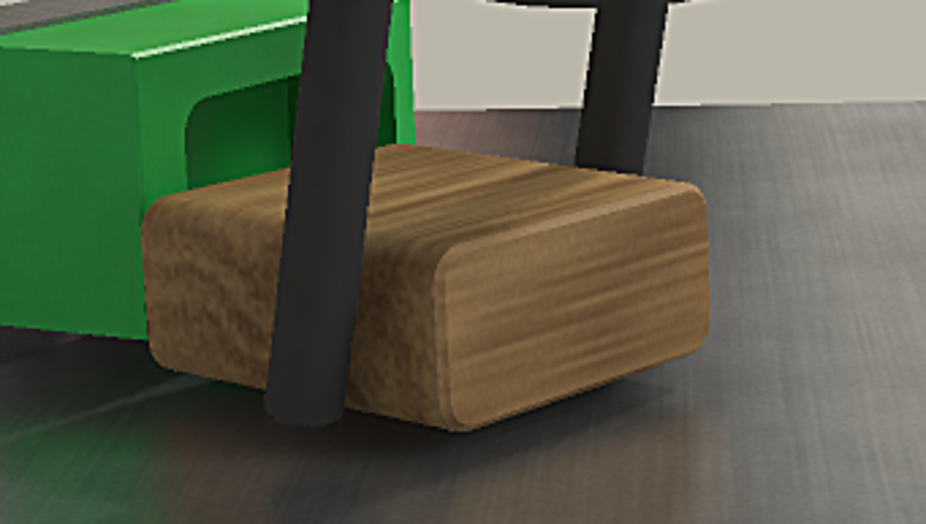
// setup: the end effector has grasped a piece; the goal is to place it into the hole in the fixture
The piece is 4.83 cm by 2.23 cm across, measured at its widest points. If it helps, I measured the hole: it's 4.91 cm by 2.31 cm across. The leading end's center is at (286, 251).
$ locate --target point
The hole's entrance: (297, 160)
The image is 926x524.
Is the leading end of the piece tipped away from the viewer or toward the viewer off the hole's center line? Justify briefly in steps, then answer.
If it were straight, the piece would be seen about 56° from end-on
It's seen about 43° from end-on
Its back end leans 56 - 43 = 13° toward the viewer, so its leading end points away from the viewer
Final answer: away
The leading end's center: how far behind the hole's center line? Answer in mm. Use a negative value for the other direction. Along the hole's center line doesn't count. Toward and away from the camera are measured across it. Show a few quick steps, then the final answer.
Leading end at (286, 251), hole at (297, 160)
Gap along the axis ≈ 6.5 mm
Pushed straight in, it lands at (244, 247)
Its miss has a component of 45.9 px toward the viewer
Scale that way ≈ 4.34 px/mm
Offset = 45.9 / 4.34 = 10.6 mm
Final answer: -10.6
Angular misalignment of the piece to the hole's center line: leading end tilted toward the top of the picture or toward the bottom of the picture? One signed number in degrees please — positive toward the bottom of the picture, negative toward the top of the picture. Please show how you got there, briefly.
Leading end at (286, 251)
50 mm back along its center line: (571, 301)
If it were straight, that would be at (626, 281)
The difference has a component of 22.8 px toward the bottom of the picture
At about 8.17 px/mm, that's 22.8 / 8.17 = 2.8 mm
Its back end leans asin(2.8 / 50) = 3° that way, so its leading end points toward the top of the picture
Final answer: -3
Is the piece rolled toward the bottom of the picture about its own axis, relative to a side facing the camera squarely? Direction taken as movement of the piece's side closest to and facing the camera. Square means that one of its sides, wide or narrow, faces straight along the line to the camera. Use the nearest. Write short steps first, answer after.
Across its leading end, its midline runs from (281, 174) to (291, 327)
Square to the camera, that would run from (300, 174) to (272, 328)
So it's rolled about 19° toward the bottom of the picture
Final answer: yes
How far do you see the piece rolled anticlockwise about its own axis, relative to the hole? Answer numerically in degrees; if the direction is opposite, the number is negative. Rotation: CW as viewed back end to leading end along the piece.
1
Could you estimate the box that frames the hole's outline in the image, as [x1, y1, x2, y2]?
[182, 50, 399, 281]
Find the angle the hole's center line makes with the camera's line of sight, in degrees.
56
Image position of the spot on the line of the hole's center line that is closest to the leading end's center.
(339, 163)
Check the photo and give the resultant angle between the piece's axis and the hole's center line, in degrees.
13
